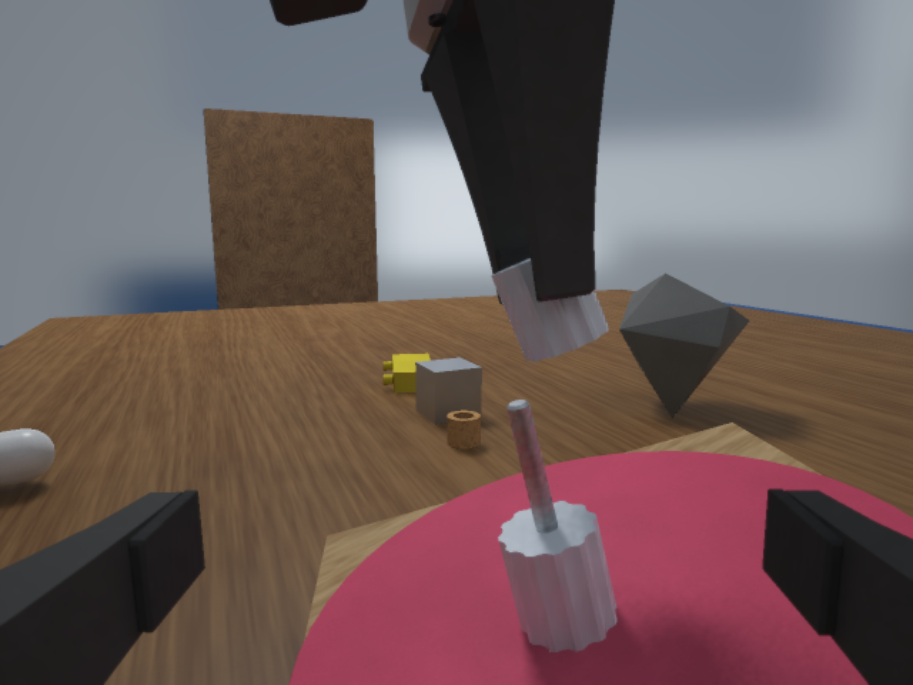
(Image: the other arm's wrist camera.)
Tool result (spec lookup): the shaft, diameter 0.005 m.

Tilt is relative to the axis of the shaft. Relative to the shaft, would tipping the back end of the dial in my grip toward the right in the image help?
Yes
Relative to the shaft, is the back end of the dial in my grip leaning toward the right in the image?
No
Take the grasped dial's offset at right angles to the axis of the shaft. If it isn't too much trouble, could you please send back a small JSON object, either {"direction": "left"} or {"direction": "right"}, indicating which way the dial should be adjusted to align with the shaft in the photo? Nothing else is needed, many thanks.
{"direction": "left"}
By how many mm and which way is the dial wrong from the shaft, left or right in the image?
14.2 mm right
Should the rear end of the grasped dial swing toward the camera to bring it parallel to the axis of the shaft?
Yes
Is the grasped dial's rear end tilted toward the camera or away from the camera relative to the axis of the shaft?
Away
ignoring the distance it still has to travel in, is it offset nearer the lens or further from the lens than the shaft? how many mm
further from the lens, 27.9 mm
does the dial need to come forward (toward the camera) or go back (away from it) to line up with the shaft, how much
forward, 27.9 mm
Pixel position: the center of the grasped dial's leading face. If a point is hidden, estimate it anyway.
(567, 343)
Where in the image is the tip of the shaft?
(517, 402)
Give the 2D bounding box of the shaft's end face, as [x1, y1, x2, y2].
[508, 399, 525, 406]
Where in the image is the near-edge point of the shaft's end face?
(517, 405)
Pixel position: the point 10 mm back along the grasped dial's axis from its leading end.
(552, 307)
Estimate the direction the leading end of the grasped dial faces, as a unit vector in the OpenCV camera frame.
[0.39, 0.92, 0.10]
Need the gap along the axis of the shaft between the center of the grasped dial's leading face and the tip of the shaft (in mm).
3.3
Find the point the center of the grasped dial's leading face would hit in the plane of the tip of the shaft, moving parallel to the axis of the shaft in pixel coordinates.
(569, 356)
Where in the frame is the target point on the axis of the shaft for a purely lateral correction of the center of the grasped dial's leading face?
(513, 388)
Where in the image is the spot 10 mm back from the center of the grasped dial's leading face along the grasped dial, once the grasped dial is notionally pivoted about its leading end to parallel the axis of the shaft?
(558, 306)
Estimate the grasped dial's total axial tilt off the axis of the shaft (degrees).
10
